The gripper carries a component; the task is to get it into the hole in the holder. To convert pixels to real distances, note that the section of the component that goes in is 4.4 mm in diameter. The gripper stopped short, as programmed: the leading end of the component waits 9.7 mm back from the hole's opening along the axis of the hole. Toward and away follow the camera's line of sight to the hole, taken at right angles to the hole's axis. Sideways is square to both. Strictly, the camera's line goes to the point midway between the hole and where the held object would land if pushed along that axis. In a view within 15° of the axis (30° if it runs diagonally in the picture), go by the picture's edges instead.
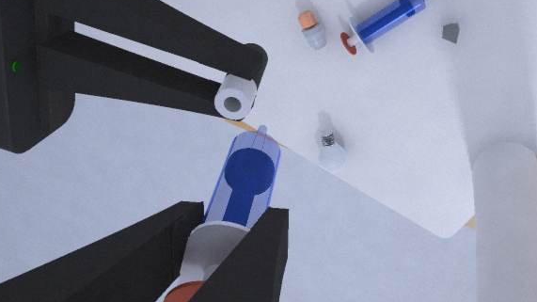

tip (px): (263, 128)
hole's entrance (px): (232, 104)
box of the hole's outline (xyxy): [223, 96, 241, 112]
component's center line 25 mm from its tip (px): (252, 162)
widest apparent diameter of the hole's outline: 18 px
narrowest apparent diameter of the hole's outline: 15 px
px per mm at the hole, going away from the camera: 2.0
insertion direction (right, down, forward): [-0.05, -0.57, 0.82]
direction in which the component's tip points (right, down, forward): [-0.05, -0.57, 0.82]
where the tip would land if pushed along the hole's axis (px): (266, 117)
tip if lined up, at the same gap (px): (227, 115)
